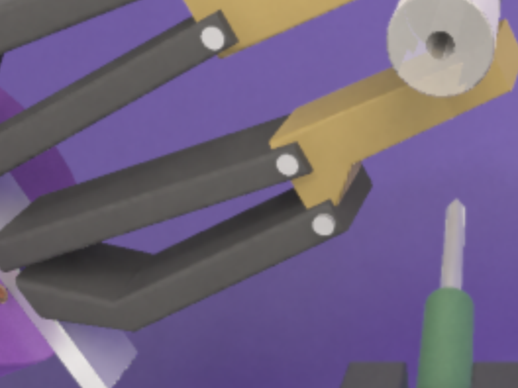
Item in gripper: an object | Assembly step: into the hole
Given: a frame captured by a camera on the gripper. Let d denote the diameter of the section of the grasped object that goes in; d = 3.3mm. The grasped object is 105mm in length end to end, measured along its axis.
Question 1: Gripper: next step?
Tilt the object's back end 2.3° left, pivoting on its tip. Shift the object 9 mm left and 27 mm toward the camera. Then slide it straight in.
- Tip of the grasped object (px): (456, 199)
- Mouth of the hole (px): (440, 45)
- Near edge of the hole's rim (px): (443, 31)
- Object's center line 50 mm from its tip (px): (447, 336)
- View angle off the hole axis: 15.6°
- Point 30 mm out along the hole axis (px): (425, 97)
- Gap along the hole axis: 2 mm
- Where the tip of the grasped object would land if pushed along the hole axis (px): (457, 195)
